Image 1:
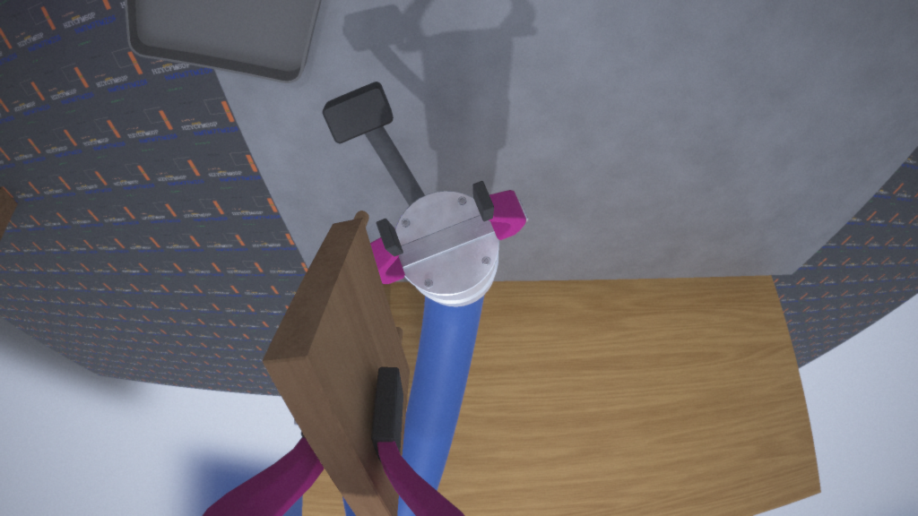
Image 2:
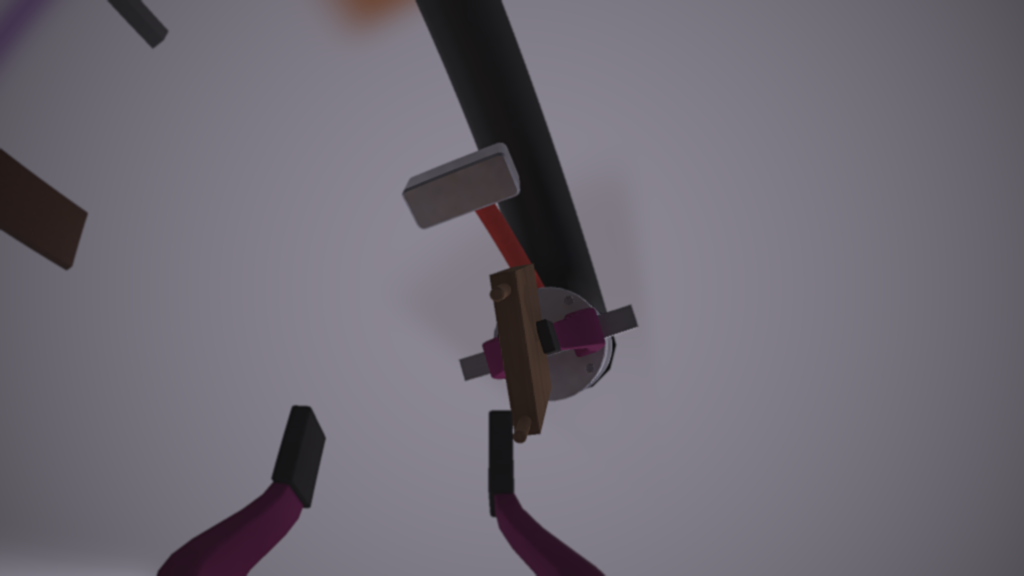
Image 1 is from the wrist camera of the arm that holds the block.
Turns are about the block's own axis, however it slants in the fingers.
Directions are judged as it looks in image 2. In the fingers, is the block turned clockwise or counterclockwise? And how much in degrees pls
clockwise, 10°
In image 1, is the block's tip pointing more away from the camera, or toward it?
away
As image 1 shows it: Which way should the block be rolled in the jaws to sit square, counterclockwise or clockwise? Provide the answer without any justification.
clockwise
